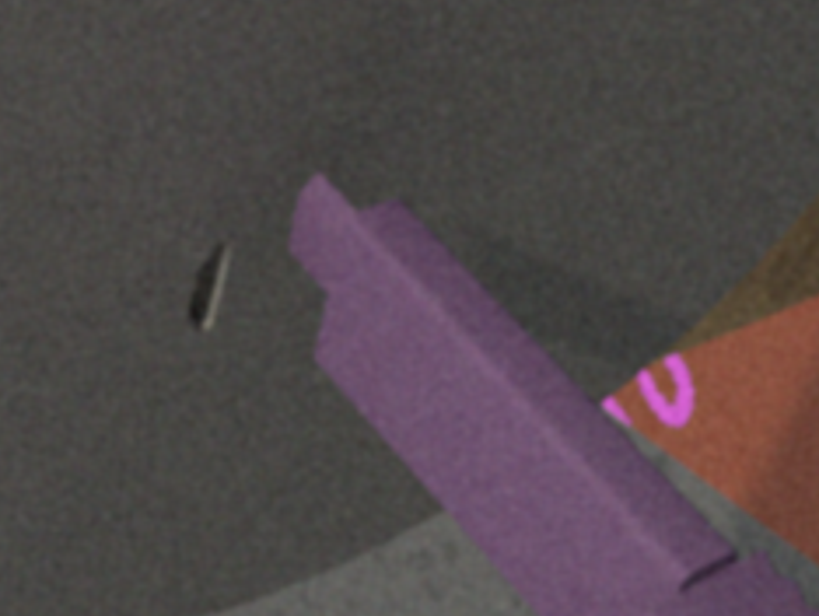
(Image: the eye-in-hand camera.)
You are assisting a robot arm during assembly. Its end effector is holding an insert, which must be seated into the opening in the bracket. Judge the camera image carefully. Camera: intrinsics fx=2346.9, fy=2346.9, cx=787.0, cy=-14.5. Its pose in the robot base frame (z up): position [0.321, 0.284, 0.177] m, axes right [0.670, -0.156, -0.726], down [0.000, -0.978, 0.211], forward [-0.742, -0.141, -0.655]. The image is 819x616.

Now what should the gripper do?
Swing the insert's tail end 4° to the left and 5° away from the viewer, pivoting on its tip. Move the insert 6 mm to the left and 3 mm away from the viewer. Then guide it straight in.
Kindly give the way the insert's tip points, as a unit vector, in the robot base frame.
[-0.82, 0.57, 0.02]
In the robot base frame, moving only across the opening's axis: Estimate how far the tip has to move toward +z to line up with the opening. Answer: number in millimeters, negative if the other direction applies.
3
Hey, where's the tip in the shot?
(301, 218)
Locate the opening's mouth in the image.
(207, 289)
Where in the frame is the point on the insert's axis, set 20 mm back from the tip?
(528, 467)
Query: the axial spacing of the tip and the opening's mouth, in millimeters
2
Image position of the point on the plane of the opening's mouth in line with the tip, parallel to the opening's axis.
(284, 196)
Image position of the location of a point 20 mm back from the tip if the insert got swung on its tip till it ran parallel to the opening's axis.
(512, 499)
